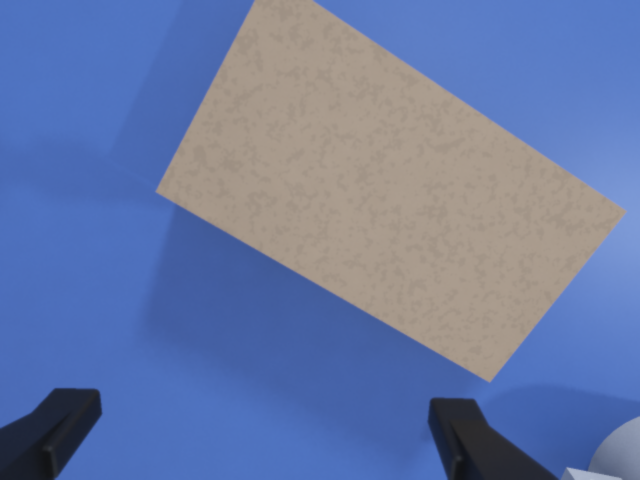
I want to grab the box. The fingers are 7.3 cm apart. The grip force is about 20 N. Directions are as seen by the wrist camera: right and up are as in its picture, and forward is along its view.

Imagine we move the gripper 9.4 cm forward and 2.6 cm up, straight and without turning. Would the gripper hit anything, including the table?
Yes

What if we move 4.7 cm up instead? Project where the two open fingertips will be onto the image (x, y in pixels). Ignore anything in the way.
(101, 190) and (427, 200)

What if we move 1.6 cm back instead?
(63, 430) and (447, 440)
